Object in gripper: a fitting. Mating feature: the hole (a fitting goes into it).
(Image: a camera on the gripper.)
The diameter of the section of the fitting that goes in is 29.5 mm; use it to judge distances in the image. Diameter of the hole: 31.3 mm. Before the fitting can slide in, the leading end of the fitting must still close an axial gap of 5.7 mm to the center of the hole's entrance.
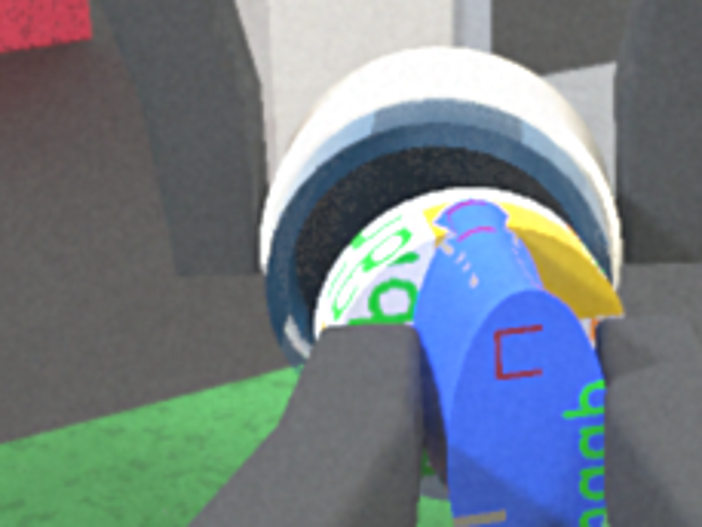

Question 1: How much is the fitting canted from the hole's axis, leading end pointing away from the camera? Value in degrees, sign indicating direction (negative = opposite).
-1
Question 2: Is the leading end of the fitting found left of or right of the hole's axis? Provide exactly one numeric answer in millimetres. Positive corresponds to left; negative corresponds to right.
-2.1
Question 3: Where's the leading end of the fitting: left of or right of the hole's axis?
right
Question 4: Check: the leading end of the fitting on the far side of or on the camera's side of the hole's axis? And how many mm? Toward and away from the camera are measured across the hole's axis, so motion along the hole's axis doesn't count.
1.0 mm to the far side
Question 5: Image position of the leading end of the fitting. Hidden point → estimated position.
(458, 321)
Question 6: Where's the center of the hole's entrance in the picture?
(439, 289)
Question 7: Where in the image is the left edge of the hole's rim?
(288, 282)
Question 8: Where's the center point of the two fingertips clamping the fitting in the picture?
(508, 381)
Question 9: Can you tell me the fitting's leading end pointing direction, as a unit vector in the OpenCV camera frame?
[-0.26, -0.42, 0.87]
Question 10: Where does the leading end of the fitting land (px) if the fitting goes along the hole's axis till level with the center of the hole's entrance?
(459, 300)
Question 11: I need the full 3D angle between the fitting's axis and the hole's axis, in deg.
13
